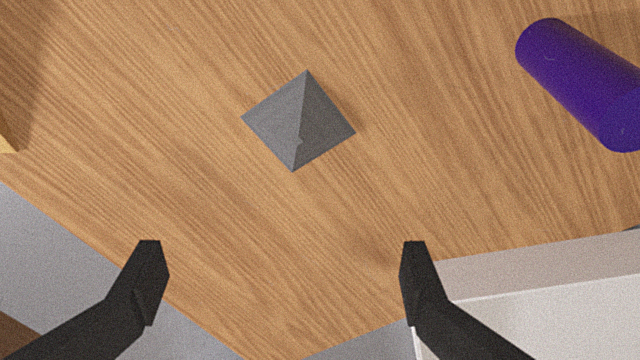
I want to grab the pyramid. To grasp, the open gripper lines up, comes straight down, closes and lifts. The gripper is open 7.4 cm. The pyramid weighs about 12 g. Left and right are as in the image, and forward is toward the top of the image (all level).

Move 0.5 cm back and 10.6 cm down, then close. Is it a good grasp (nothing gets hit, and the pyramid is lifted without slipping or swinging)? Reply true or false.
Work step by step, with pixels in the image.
Open fingertips: (226, 116) and (368, 117)
Their height above the table: 1.0 cm
Way in: clear.
The fingers overlap it by 0.7 cm from their tips.
They meet a corner or a slope.
That's too steep for friction to hold.
Answer: false
